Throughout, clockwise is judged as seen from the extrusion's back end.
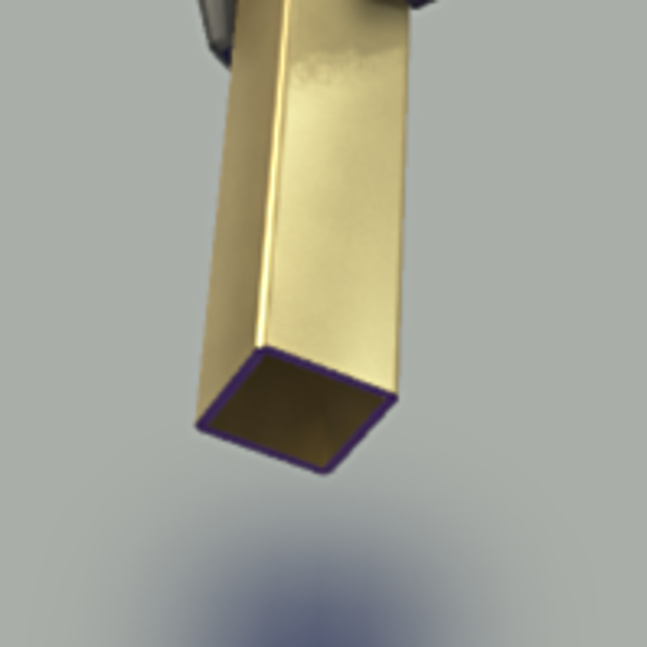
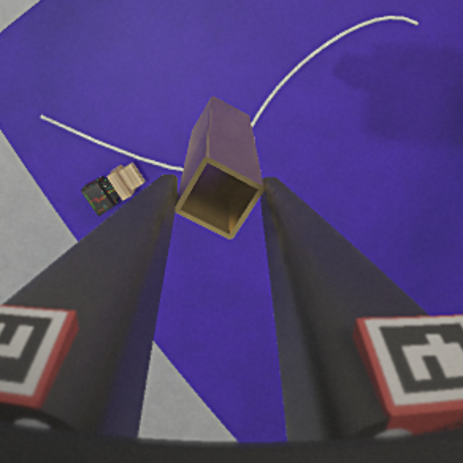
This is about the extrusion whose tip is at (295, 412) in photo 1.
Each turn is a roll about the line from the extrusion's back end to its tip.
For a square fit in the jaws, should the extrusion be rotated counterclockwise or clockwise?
Counterclockwise

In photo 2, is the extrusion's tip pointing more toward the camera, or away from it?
Away

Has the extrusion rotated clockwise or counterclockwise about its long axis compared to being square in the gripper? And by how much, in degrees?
Clockwise, 28 deg

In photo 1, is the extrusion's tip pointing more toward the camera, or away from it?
Toward
